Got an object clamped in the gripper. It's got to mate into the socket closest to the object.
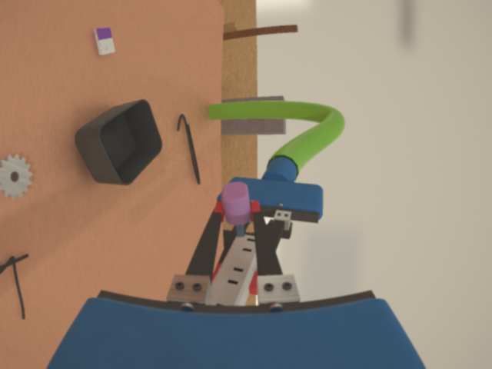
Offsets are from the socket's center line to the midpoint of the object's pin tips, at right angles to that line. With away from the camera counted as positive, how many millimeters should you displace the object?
-6.3 mm
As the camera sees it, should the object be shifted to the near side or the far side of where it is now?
the near side
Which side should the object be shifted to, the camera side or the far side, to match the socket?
The camera side, 6.3 mm.
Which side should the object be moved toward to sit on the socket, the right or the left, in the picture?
right
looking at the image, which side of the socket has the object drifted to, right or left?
left
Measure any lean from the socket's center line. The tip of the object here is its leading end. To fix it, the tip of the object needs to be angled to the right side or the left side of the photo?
It needs to be angled to the left side.
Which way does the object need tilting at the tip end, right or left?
Left
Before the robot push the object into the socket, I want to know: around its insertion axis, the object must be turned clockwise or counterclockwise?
Clockwise
